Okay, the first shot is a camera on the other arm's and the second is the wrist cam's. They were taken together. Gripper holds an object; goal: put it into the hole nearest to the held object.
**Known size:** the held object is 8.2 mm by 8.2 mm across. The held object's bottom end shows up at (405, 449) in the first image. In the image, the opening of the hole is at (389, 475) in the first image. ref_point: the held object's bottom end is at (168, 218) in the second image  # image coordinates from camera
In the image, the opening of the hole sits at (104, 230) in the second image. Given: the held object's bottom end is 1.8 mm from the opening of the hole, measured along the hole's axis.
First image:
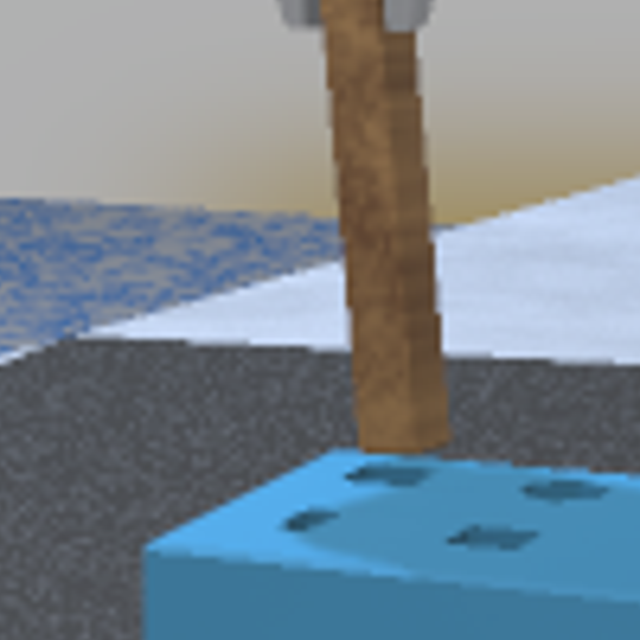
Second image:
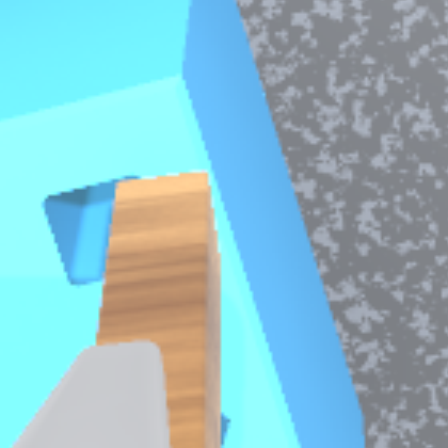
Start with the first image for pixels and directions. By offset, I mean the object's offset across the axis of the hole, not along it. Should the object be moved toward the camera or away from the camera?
toward the camera
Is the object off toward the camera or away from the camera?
away from the camera
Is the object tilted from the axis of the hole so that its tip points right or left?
Right
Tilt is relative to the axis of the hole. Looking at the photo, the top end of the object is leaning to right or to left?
left
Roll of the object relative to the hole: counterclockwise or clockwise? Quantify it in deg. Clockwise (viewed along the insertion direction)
Clockwise, 8°
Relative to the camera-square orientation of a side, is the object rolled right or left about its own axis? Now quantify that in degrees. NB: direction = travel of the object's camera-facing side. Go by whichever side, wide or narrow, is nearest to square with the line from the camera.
Can't tell exactly from this view: probably between 47° left and 3° left. I'd look again from closer, or from another side.
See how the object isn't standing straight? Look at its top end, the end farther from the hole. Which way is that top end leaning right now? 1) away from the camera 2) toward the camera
1
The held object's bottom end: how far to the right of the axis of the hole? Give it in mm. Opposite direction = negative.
2
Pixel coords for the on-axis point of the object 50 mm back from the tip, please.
(369, 34)
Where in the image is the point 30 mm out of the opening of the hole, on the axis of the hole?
(386, 223)
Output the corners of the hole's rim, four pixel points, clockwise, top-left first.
(337, 480), (368, 463), (441, 470), (411, 487)
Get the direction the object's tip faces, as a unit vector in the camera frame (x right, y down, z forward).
[0.09, 1.00, 0.01]
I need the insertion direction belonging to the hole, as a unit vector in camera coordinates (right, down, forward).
[0.02, 0.99, 0.12]
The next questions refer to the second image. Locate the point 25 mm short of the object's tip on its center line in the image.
(161, 325)
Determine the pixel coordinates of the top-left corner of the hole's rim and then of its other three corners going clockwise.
(39, 197), (139, 172), (169, 263), (70, 288)
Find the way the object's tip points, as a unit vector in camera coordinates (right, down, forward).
[-0.02, -0.20, 0.98]
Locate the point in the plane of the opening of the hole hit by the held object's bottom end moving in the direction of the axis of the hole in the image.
(169, 209)
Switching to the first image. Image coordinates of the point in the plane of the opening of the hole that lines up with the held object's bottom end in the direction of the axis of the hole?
(405, 463)
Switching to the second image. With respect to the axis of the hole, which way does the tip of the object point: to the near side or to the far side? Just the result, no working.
Far side
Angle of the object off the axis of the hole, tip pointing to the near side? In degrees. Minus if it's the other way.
-7
